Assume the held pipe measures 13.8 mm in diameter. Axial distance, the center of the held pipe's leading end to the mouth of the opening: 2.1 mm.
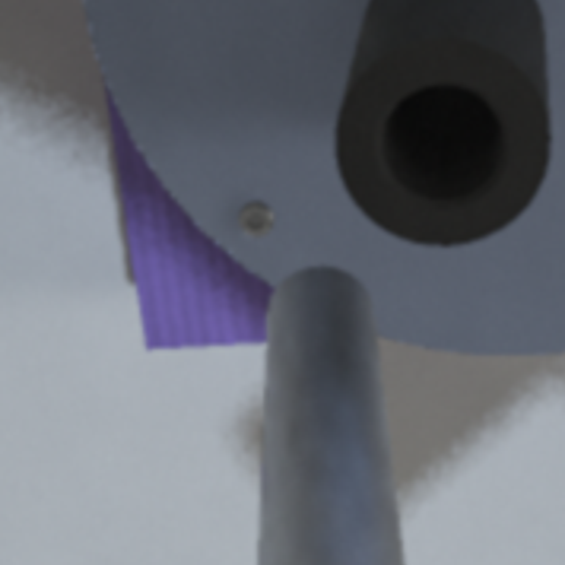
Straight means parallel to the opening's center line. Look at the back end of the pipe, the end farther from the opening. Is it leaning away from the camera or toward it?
Toward it
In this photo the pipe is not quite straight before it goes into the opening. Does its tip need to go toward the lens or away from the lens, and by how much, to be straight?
Toward the lens, 6°
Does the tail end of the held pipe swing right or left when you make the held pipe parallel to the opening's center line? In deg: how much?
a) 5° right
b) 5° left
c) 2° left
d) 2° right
b
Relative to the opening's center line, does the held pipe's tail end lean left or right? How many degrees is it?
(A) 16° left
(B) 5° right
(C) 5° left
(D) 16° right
B
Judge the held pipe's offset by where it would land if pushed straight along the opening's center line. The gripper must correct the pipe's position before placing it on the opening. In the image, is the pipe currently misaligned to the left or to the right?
To the left
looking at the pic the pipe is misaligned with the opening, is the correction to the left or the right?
to the right
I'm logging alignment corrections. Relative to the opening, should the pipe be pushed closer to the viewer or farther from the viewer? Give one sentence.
It should be pushed closer to the viewer.
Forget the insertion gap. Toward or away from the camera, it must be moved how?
Toward the camera
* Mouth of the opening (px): [442, 145]
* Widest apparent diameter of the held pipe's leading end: 107 px
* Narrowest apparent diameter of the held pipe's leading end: 101 px
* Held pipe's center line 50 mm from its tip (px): [327, 471]
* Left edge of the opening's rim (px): [382, 135]
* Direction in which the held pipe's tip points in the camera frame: [0.01, -0.41, 0.91]
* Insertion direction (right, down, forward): [0.11, -0.48, 0.87]
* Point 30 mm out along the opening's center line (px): [433, 234]
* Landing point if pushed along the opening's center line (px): [322, 311]
